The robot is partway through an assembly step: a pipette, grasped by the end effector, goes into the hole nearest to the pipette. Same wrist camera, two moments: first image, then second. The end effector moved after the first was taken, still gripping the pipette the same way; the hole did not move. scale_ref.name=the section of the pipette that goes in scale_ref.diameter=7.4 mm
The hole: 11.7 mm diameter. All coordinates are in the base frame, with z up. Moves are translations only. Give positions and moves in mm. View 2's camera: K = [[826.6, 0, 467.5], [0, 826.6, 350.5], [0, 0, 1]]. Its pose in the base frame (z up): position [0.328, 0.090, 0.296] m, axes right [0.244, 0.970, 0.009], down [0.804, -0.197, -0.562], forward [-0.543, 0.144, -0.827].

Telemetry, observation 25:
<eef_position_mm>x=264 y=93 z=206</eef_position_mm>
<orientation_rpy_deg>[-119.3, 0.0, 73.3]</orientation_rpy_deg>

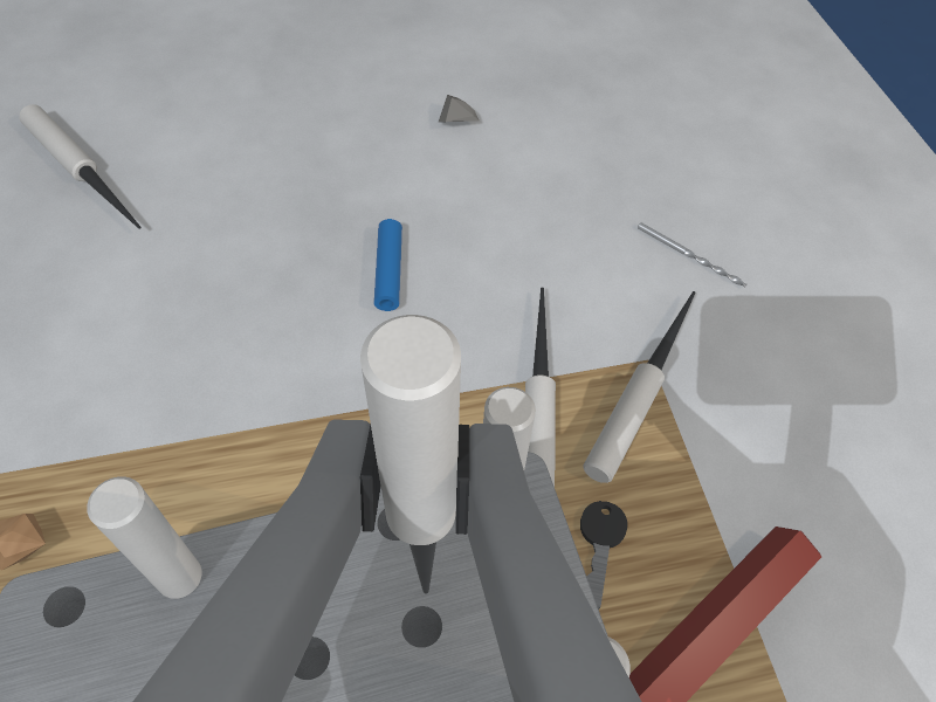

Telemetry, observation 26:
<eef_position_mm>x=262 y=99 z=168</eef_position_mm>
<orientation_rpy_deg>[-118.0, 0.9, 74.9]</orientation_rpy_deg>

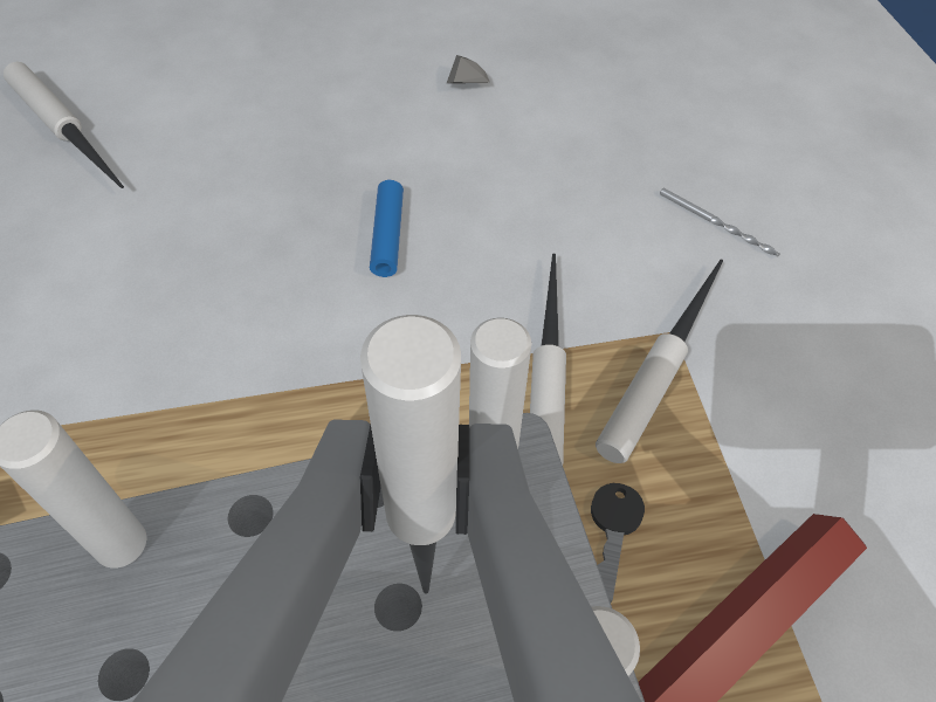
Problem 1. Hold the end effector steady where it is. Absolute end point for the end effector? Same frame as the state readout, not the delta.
x=262 y=99 z=168
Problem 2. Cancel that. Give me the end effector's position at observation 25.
x=264 y=93 z=206
